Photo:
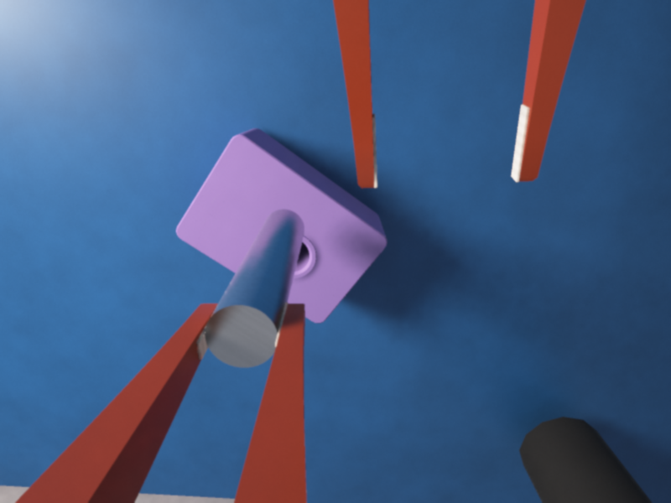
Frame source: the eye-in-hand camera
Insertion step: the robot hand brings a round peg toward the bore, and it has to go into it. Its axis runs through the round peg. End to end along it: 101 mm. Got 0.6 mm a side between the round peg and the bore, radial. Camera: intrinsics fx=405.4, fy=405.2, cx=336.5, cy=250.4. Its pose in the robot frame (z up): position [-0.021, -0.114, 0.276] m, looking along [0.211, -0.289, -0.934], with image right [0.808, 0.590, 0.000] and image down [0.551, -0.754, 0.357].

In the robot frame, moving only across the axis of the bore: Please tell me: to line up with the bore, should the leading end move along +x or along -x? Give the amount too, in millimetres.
+x, 14.8 mm

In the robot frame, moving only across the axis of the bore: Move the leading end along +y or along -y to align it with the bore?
-y

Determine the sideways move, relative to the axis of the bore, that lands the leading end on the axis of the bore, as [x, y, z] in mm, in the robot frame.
[14.8, -20.8, 0.0]

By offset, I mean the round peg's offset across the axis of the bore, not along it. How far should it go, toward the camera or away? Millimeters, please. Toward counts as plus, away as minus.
-24.2 mm

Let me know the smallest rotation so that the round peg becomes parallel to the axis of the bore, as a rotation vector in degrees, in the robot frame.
[0, 0, 0]

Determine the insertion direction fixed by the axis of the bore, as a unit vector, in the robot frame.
[0.00, 0.00, -1.00]
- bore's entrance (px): (291, 256)
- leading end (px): (284, 228)
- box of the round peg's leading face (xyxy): [264, 209, 304, 247]
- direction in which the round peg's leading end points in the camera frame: [0.00, -0.36, 0.93]
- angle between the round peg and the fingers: 0.0°
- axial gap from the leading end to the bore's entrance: 25.4 mm
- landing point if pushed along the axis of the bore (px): (289, 215)
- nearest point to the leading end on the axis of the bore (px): (286, 273)
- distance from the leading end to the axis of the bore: 25.5 mm
